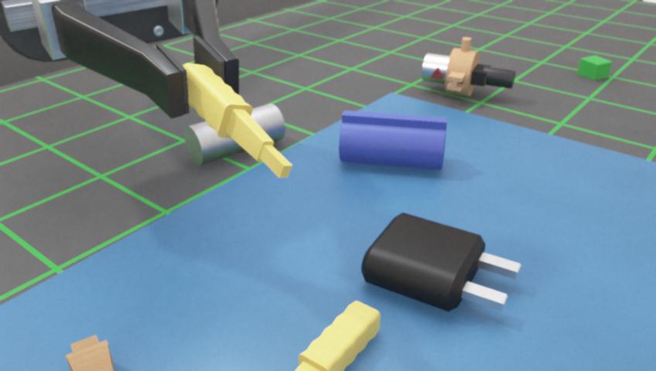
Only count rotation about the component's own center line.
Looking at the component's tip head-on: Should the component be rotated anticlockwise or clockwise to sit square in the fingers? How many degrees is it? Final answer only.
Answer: Anticlockwise, 20°
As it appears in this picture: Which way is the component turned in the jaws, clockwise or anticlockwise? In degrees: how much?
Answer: Clockwise, 20°
